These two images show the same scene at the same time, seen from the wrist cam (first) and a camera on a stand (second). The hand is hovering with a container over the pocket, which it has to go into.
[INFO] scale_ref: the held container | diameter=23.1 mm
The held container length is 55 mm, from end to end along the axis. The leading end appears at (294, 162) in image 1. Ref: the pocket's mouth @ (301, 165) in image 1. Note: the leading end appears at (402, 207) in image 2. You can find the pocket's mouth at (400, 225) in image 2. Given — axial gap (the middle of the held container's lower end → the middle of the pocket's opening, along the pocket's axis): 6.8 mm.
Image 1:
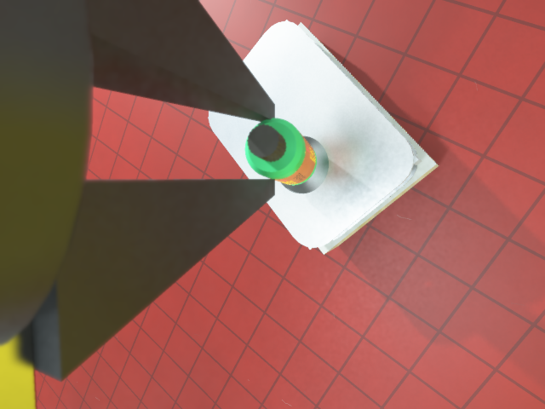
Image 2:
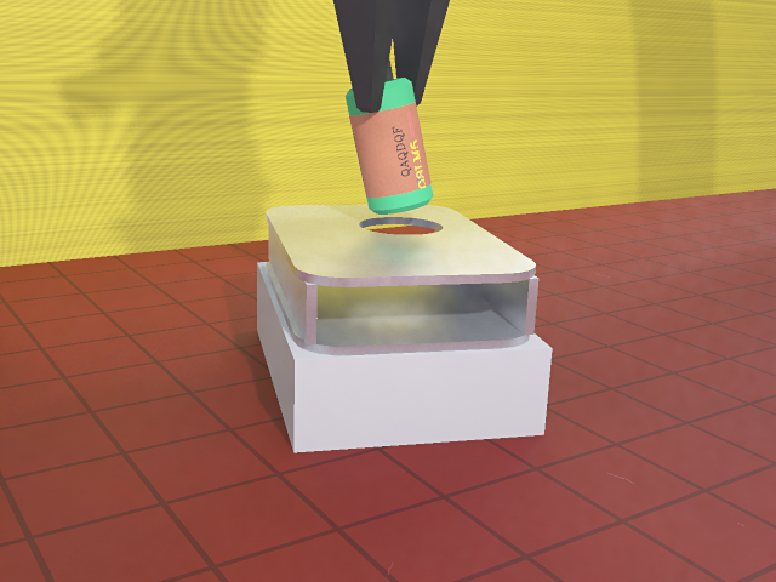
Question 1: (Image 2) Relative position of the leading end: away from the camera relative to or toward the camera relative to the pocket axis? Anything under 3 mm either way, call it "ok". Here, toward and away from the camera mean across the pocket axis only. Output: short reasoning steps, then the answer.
Image 2: leading end at (402, 207), pocket at (400, 225)
Image 1: leading end at (294, 162), pocket at (301, 165)
Let g be the gap along the axis, d the offset away from image 2's camera, and s the offset to the right in image 2
s ≈ 0.2 mm
In image 2 it looks 6.4 mm out along the axis: 0.98 g + 0.21 d = 6.4
In image 1 it looks -1.0 mm across the axis (down is positive): 0.85 d + 0.53 s = -1.0
Solving: g = 6.8 mm, d = -1.3 mm
Final answer: ok
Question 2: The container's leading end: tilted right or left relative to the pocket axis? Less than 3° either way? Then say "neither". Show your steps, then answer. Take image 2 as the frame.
Leading end at (402, 207)
30 mm back along its center line: (385, 122)
If it were straight, that would be at (405, 120)
The difference has a component of 20.8 px left
At about 2.93 px/mm, that's 20.8 / 2.93 = 7.1 mm
Its tail end leans asin(7.1 / 30) = 14° that way, so its leading end points right
Final answer: right
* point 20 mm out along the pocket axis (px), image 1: (284, 163)
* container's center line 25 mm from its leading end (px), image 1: (282, 154)
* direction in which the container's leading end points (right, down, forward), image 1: [0.26, 0.02, 0.97]
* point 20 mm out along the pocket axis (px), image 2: (403, 169)
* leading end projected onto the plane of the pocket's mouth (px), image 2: (401, 226)
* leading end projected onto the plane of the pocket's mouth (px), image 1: (299, 163)
